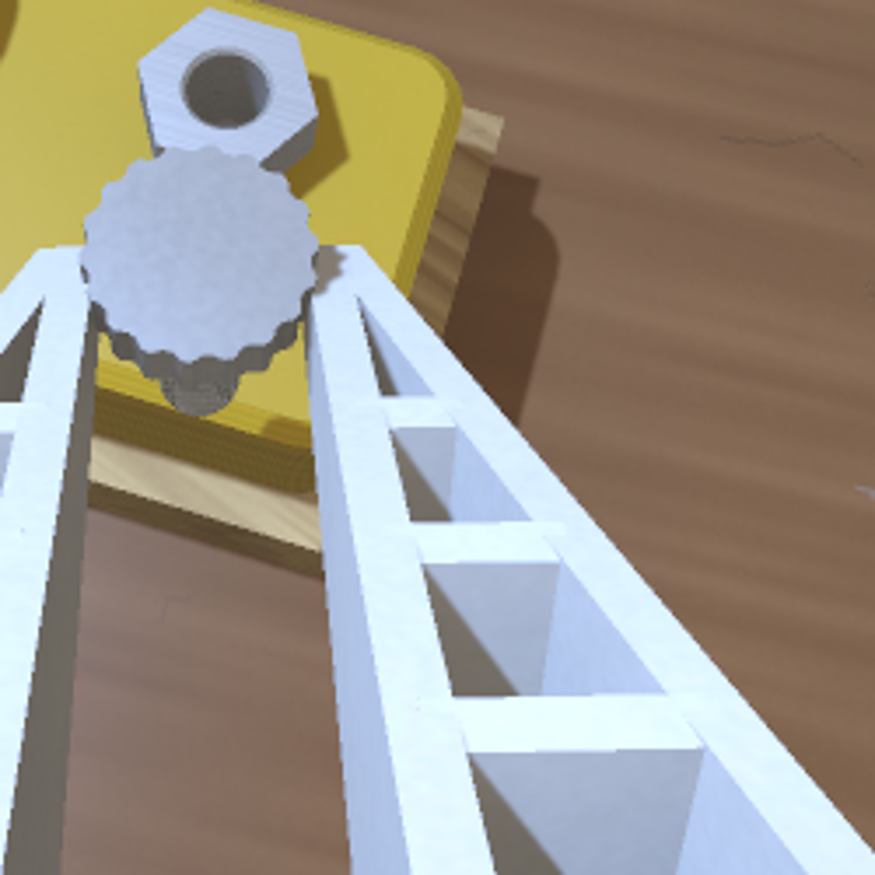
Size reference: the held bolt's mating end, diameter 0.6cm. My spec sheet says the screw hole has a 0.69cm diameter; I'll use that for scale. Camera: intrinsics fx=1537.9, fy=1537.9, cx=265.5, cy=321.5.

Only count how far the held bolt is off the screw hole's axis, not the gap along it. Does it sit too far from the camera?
No.
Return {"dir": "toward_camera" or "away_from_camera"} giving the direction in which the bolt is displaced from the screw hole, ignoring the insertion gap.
{"dir": "toward_camera"}
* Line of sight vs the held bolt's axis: 20 degrees
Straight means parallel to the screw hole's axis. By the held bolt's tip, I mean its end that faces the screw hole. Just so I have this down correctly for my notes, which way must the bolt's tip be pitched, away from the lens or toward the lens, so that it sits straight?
Away
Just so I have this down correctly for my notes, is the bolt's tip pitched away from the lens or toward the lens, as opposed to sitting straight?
Toward
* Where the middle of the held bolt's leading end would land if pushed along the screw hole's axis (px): (199, 401)
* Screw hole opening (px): (227, 88)
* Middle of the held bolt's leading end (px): (199, 380)
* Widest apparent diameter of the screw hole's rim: 83 px
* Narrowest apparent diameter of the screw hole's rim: 73 px
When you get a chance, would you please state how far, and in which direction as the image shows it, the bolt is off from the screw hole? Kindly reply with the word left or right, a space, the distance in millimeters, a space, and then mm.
left 1.9 mm
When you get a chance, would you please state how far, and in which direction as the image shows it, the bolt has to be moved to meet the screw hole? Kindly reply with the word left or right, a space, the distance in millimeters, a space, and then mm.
right 1.9 mm
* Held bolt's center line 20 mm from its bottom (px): (199, 267)
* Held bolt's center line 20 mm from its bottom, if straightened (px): (198, 279)
